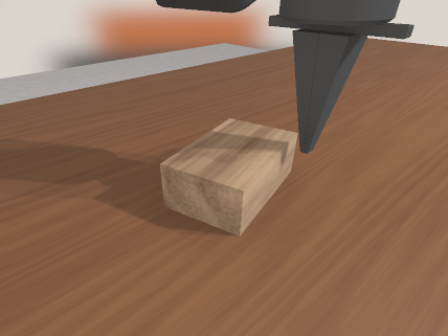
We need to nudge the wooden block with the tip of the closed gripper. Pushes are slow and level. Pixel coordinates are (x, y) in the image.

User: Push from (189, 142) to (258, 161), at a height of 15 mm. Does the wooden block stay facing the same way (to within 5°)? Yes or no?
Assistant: No

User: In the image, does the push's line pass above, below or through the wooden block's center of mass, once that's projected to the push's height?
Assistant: Above it

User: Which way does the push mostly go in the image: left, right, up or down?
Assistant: right
